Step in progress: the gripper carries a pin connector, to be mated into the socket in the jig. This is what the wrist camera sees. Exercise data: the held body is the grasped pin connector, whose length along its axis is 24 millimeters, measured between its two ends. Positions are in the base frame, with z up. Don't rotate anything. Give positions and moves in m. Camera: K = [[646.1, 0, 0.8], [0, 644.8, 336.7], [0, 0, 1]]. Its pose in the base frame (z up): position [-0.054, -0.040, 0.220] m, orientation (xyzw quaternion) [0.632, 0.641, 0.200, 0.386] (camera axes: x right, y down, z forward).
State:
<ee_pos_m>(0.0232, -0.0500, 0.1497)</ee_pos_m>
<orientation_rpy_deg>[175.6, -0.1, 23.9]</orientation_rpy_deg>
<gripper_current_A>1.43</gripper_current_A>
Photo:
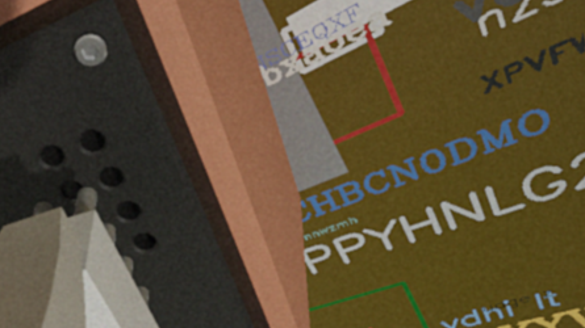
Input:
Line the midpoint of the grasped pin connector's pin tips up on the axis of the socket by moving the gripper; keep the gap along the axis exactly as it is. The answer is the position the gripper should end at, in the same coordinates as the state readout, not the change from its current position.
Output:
(0.0212, -0.0508, 0.1497)
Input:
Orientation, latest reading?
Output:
[175.6, -0.1, 23.9]
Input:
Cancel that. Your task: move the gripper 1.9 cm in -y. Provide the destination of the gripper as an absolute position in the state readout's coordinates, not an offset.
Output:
(0.0232, -0.0690, 0.1497)
